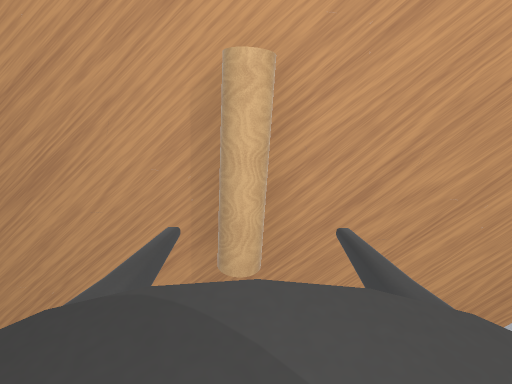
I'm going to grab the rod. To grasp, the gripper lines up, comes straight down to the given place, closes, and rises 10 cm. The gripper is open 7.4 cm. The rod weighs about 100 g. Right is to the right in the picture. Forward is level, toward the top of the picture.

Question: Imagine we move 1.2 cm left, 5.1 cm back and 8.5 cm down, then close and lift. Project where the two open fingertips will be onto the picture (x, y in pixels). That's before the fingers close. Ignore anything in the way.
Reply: (199, 245) and (287, 246)

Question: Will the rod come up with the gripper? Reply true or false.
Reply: true

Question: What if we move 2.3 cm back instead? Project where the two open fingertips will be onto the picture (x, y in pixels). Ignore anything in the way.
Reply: (184, 274) and (332, 275)

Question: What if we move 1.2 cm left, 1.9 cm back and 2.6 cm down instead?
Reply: (176, 242) and (301, 243)

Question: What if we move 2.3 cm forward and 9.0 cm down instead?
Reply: (210, 157) and (305, 157)

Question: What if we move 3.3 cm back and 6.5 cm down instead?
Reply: (208, 236) and (307, 237)

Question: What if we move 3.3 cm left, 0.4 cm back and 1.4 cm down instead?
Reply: (126, 227) and (265, 228)

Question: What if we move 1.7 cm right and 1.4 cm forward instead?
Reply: (214, 204) and (375, 205)
